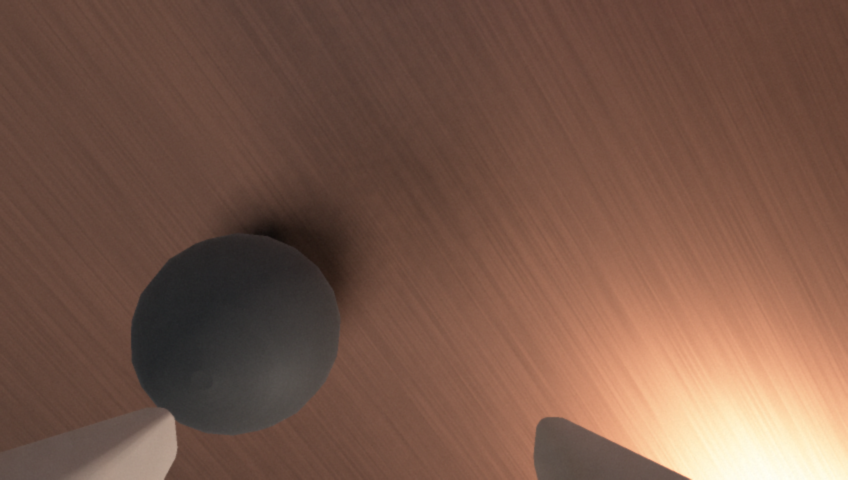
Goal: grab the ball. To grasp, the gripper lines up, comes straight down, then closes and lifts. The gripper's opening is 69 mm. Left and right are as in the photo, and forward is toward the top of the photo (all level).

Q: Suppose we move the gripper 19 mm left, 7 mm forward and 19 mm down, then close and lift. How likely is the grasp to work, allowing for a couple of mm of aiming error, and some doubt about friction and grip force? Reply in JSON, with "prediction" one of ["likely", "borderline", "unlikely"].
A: {"prediction": "unlikely"}

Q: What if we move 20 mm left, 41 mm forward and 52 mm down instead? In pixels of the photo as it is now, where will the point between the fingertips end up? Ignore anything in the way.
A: (300, 187)

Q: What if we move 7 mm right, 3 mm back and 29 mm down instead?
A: (397, 375)

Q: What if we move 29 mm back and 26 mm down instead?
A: (372, 474)
